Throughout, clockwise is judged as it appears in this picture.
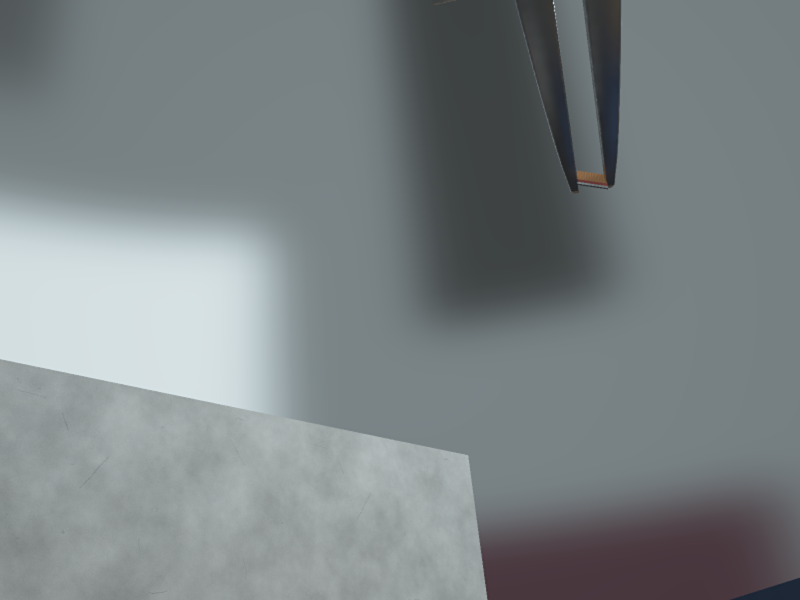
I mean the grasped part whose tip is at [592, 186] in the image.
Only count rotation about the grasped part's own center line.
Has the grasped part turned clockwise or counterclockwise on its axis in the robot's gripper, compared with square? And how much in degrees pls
18 degrees clockwise
